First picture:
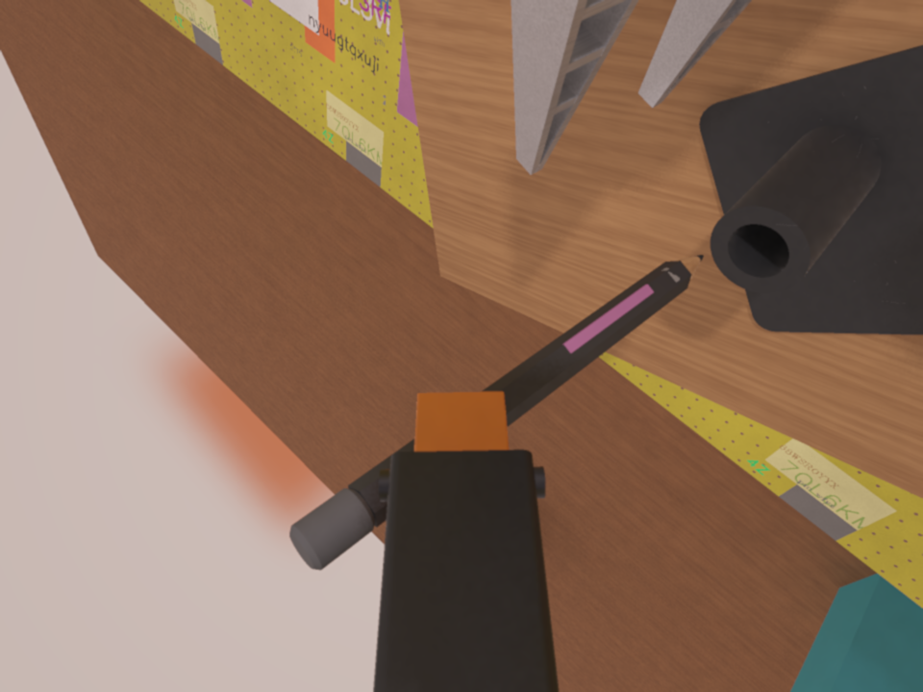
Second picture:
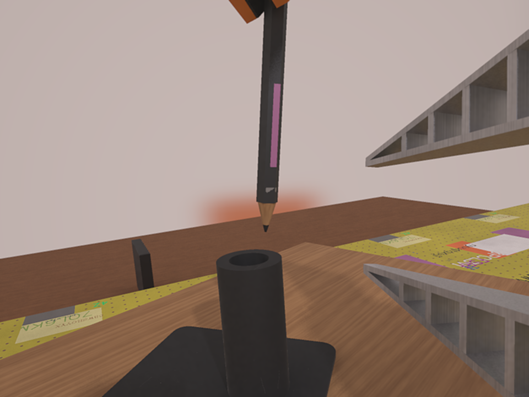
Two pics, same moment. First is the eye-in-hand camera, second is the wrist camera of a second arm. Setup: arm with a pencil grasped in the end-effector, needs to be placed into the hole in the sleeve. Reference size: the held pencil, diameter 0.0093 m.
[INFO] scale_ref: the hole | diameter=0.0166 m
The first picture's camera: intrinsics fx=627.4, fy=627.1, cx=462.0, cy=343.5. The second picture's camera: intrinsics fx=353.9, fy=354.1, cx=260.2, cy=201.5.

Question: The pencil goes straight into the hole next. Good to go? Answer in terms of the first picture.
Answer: Not yet. Tilt the pencil's tail end 6 degrees right, pivoting on its leading end. Move the pencil 10.1 mm right and 5.6 mm closer to the camera. Then push it straight in.
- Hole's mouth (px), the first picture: [757, 251]
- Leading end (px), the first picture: [702, 256]
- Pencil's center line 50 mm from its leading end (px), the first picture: [590, 338]
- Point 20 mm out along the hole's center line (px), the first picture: [724, 288]
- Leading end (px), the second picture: [265, 231]
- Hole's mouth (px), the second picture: [248, 259]
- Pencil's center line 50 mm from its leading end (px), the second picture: [271, 112]
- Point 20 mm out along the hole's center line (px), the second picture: [245, 211]
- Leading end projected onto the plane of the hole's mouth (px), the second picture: [266, 251]
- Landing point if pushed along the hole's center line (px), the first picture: [716, 241]
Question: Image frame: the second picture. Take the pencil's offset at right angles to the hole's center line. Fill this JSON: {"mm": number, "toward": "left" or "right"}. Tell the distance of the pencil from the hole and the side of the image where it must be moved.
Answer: {"mm": 7.8, "toward": "left"}
